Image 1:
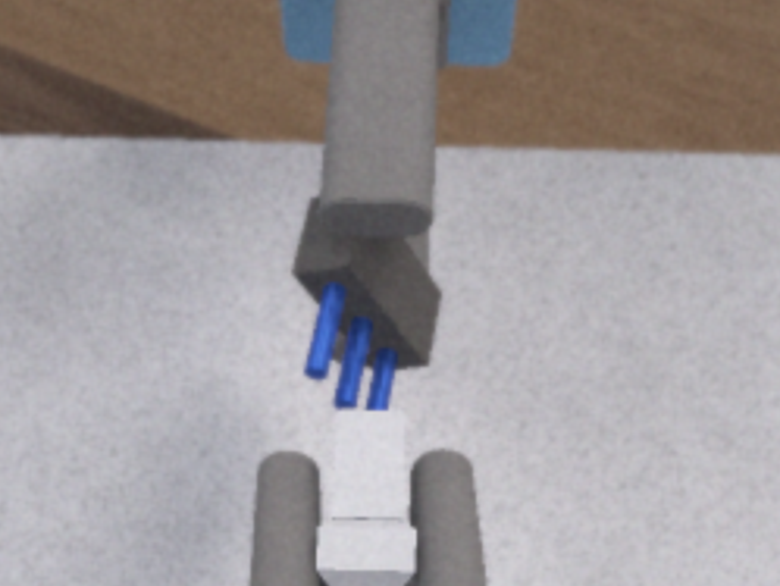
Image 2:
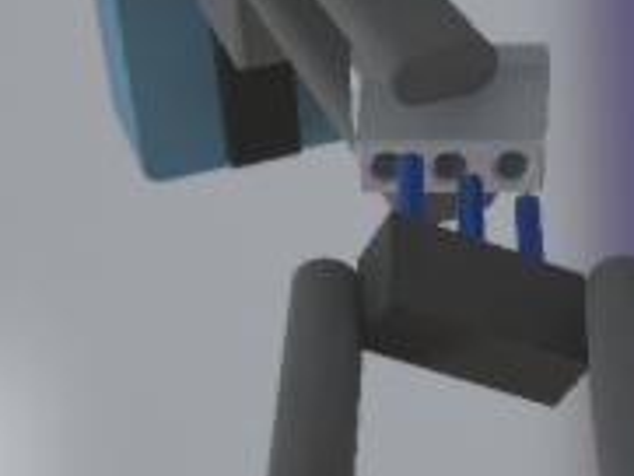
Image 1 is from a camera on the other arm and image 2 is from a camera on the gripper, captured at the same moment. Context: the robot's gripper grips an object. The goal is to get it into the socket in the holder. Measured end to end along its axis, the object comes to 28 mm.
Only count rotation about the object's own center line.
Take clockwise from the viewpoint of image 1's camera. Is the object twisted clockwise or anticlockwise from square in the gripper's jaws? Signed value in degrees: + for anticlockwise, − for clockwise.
26.9

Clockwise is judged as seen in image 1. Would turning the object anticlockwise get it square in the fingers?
no

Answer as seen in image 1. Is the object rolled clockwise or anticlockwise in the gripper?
anticlockwise

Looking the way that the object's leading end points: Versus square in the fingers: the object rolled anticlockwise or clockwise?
clockwise
